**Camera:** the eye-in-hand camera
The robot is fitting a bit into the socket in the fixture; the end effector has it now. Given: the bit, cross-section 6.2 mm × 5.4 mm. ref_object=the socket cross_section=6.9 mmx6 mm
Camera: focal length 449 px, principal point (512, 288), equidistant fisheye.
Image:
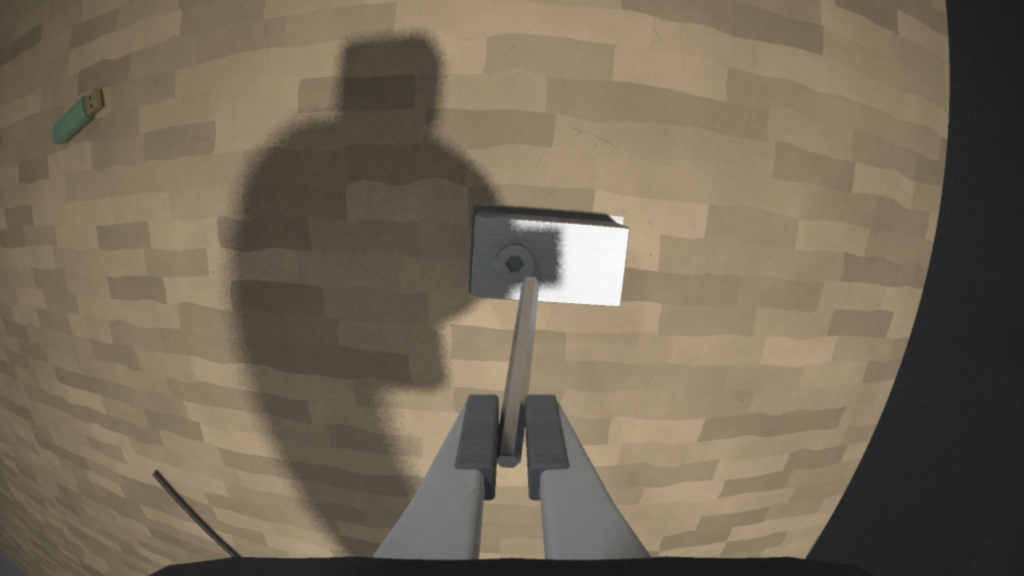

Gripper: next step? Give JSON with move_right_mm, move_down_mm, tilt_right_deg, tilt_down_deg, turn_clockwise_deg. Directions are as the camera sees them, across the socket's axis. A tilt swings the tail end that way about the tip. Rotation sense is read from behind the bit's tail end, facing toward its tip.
{"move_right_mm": -5.6, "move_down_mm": -4.7, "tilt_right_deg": 6, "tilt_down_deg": -19, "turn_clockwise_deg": 4}

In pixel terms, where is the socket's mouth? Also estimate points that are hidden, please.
(514, 264)

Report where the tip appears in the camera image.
(530, 282)

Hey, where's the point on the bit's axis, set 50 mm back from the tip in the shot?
(517, 384)

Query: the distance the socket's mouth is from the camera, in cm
16.6 cm

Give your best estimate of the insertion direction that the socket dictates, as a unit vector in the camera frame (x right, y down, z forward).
[0.00, -0.24, 0.97]

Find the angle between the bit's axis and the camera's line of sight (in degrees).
32°

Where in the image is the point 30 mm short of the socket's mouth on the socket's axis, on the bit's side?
(515, 282)

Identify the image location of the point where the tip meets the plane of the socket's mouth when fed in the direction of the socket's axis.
(529, 277)

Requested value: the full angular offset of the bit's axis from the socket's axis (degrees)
20°
